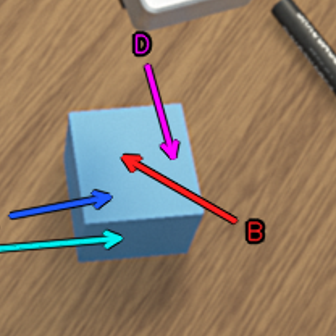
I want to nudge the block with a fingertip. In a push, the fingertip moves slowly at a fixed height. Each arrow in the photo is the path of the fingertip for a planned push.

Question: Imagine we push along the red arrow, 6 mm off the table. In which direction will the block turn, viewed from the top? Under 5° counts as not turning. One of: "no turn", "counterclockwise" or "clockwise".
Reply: counterclockwise
